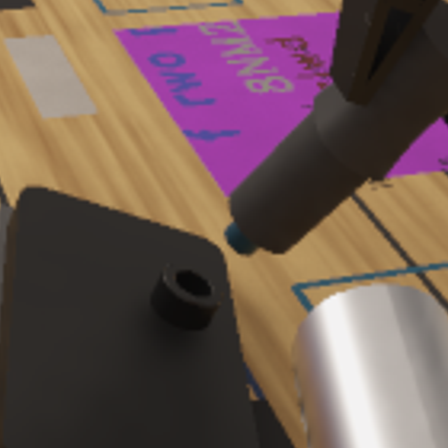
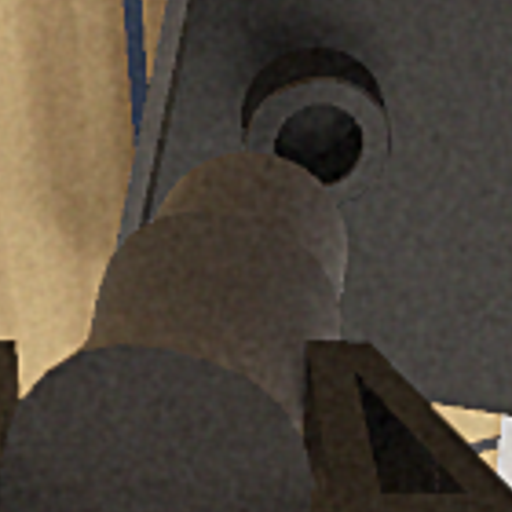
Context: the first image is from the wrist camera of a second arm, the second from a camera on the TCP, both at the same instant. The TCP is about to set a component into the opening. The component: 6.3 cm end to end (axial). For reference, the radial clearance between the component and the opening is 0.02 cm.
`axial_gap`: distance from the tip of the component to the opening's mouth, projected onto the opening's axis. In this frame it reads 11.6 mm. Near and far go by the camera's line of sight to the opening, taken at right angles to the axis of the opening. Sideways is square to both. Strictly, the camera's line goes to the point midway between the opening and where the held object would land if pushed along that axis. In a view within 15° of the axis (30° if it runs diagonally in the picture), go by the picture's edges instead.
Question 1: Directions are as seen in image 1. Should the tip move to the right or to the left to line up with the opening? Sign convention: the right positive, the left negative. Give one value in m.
-0.004
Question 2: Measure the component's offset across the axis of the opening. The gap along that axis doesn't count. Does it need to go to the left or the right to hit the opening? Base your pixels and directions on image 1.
left
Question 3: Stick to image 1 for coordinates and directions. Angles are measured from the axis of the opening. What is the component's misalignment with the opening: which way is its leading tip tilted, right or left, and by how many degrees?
Left, 15 degrees
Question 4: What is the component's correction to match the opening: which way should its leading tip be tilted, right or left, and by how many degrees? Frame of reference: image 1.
Right, 15 degrees
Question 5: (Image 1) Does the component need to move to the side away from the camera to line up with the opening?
No
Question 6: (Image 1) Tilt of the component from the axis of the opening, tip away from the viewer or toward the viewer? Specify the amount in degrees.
5° away
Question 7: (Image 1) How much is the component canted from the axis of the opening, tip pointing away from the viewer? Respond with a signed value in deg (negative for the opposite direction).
5
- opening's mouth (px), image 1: (194, 283)
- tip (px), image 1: (238, 241)
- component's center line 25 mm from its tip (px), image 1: (314, 169)
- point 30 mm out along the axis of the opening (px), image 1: (253, 174)
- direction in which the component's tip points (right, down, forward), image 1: [-0.53, 0.50, 0.68]
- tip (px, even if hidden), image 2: (258, 223)
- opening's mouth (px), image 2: (318, 146)
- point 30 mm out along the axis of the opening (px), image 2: (346, 302)
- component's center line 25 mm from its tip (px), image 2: (225, 310)
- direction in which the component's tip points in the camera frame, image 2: [0.16, -0.37, 0.92]
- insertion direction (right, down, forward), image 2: [0.00, -0.56, 0.83]
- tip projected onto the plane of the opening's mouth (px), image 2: (253, 168)
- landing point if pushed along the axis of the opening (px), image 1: (216, 281)
